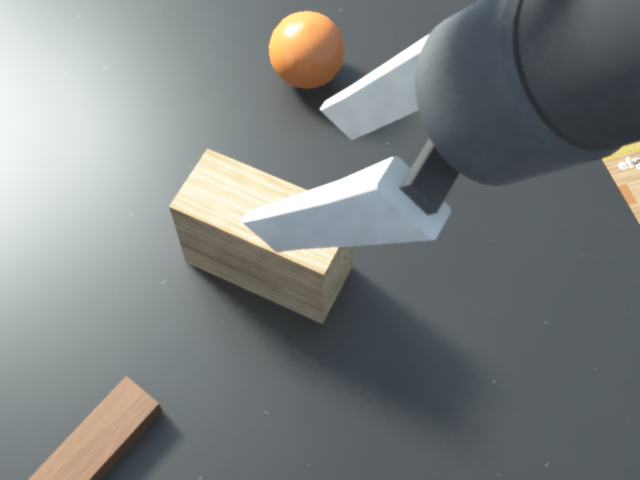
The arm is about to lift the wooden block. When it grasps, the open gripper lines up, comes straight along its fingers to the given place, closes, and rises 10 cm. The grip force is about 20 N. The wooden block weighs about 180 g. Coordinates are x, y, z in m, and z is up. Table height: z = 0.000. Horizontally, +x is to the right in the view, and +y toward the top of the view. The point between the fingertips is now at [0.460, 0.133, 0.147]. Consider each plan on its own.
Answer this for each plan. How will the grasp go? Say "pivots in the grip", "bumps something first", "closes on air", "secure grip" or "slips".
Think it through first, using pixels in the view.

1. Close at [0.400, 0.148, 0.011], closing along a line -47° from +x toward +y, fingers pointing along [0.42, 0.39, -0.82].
Open fingertips: [175, 237] and [242, 307]
Their height above the table: 0.011 m
Way in: clear.
The fingers overlap it by 0.022 m from their tips.
They meet a corner or a slope.
That's too steep for friction to hold.
Answer: slips

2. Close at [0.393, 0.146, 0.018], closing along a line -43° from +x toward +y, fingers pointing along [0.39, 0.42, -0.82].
Open fingertips: [159, 237] and [233, 302]
Their height above the table: 0.018 m
Way in: clear.
The fingers overlap it by 0.008 m from their tips.
They meet a corner or a slope.
That's too steep for friction to hold.
Answer: slips

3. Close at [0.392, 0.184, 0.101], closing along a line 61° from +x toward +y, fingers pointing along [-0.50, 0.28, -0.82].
Open fingertips: [145, 183] and [212, 98]
Their height above the table: 0.101 m
Way in: clear.
Between the pads: nothing. They close 0.044 m to the side of it.
Answer: closes on air

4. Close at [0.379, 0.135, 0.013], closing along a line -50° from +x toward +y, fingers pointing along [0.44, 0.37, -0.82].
Open fingertips: [141, 252] and [203, 326]
Their height above the table: 0.013 m
Way in: clear.
Between the pads: nothing. They close 0.013 m to the side of it.
Answer: closes on air
